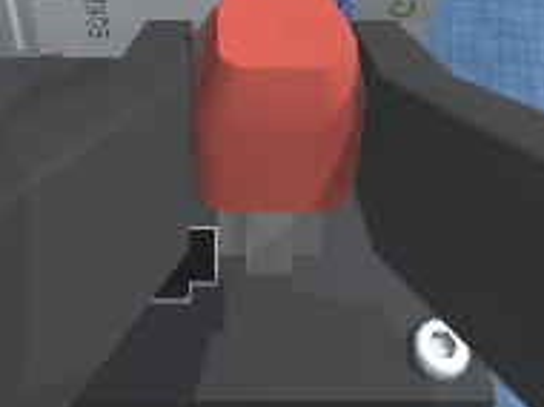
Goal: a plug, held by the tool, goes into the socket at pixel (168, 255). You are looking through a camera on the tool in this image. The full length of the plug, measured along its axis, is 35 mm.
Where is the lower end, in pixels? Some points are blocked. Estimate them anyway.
[267, 229]
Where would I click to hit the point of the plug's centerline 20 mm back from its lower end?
[272, 124]
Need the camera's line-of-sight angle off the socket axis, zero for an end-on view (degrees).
29.0
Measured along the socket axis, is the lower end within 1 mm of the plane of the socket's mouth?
no
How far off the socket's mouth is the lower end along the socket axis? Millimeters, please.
15.1 mm
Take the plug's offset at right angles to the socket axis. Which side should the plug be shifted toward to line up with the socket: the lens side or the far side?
the far side
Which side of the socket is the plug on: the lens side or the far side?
the lens side
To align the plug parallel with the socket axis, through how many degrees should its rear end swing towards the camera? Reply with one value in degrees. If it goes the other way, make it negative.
0.0
